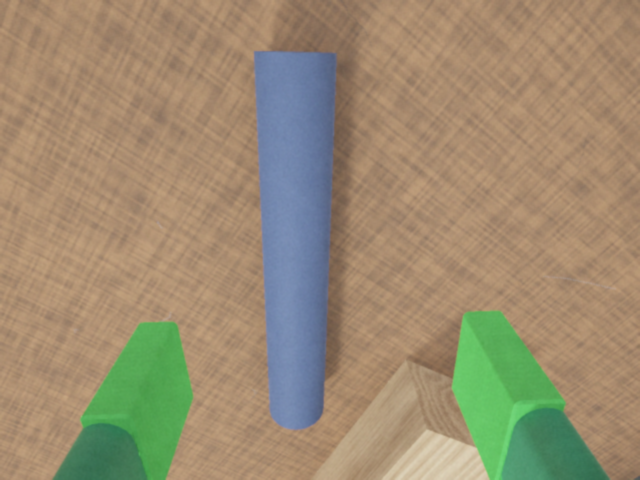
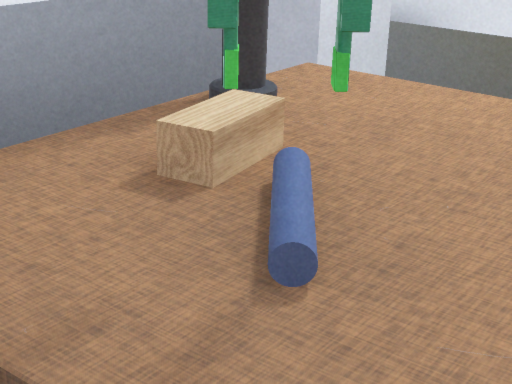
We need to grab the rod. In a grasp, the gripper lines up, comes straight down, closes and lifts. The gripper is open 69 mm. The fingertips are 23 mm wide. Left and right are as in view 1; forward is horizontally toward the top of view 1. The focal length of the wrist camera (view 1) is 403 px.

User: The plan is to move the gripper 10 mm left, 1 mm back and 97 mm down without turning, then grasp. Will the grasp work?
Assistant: No

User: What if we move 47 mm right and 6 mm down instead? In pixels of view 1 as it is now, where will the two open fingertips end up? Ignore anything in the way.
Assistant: [369, 343] and [622, 334]
